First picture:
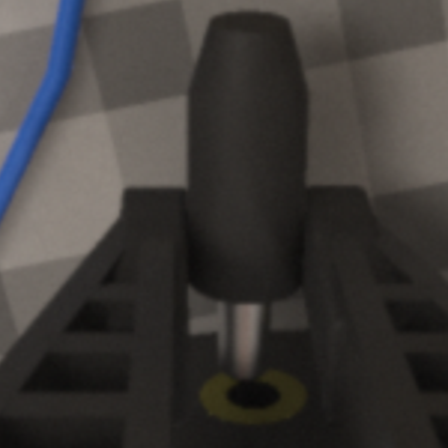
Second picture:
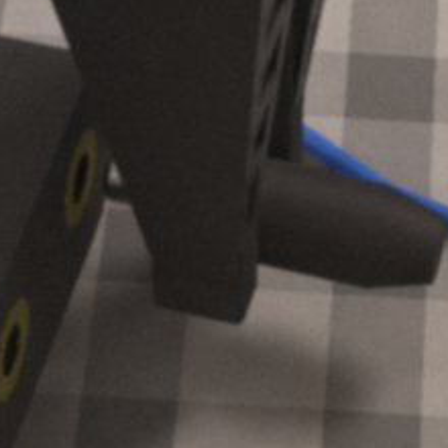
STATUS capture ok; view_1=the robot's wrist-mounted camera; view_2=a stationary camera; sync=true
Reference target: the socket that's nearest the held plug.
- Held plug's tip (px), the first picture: (243, 372)
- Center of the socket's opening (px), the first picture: (253, 395)
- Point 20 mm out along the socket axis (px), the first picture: (252, 222)
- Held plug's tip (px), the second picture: (107, 175)
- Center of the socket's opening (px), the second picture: (80, 178)
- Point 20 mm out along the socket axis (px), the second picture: (254, 214)
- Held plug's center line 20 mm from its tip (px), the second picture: (281, 214)
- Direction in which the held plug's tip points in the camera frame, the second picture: [-0.96, -0.22, 0.14]
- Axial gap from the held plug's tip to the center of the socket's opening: 3 mm
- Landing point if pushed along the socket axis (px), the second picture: (82, 170)
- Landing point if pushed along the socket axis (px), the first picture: (243, 396)

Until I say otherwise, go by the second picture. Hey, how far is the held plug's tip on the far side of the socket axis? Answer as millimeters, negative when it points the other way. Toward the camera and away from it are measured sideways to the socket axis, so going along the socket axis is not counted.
1

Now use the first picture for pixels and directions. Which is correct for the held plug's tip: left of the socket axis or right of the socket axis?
Left

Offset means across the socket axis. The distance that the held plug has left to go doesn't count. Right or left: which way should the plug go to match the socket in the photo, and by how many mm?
Right, 1 mm
